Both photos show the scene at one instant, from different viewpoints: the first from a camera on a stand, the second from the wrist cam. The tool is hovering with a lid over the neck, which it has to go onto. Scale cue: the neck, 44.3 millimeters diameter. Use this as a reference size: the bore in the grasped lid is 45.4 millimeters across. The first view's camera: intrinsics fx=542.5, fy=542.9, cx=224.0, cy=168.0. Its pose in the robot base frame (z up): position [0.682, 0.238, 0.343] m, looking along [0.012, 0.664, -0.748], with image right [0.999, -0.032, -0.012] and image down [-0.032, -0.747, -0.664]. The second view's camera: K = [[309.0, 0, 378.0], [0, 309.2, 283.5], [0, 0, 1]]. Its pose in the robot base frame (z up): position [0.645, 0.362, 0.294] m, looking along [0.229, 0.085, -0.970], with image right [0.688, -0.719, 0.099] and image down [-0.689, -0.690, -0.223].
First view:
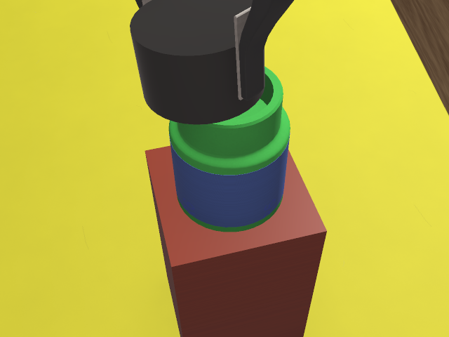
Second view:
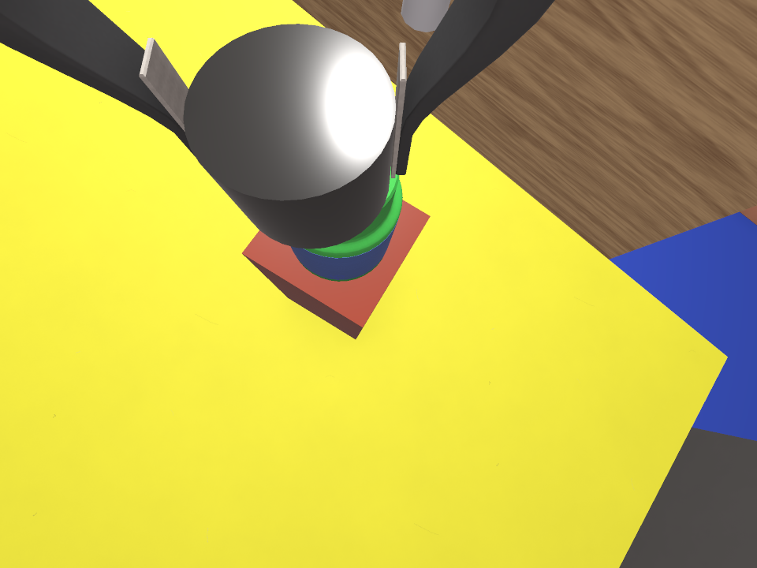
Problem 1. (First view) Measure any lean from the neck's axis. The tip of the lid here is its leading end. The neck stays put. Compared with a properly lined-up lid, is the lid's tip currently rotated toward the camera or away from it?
The tip is rotated 4° toward the camera.
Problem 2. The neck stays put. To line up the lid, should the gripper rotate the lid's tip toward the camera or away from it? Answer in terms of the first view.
Rotate the tip 4° away from the camera.
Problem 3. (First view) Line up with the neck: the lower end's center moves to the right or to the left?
right
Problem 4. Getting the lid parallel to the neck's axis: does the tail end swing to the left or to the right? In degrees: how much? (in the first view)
3° right
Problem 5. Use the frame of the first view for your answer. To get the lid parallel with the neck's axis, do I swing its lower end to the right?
no
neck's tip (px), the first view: [229, 89]
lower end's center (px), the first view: [204, 86]
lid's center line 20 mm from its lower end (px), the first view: [199, 42]
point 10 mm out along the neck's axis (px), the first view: [229, 69]
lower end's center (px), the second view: [314, 178]
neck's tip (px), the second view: [336, 163]
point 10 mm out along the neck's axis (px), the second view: [335, 144]
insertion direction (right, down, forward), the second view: [-0.10, 0.22, 0.97]
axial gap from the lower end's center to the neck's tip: 2.3 mm
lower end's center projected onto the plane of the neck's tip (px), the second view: [315, 182]
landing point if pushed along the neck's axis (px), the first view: [204, 90]
